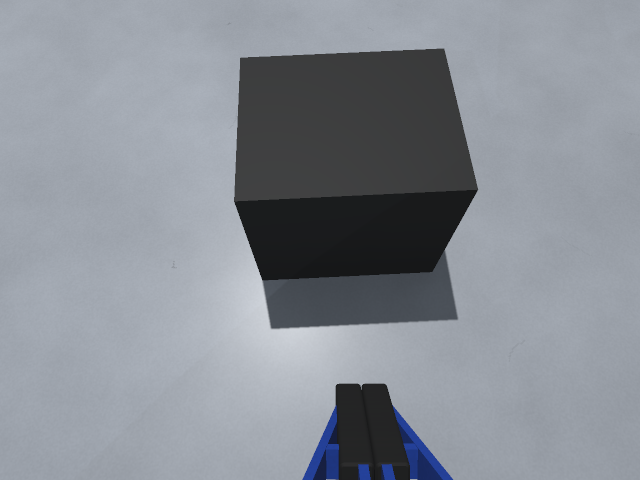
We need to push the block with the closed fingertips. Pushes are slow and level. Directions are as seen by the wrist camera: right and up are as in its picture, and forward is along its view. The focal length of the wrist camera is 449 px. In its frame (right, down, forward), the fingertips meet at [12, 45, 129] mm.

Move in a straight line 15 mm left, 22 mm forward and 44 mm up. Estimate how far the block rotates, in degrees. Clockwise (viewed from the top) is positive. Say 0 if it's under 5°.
9

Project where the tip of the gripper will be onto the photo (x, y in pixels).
[310, 244]

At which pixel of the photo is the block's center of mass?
[345, 174]
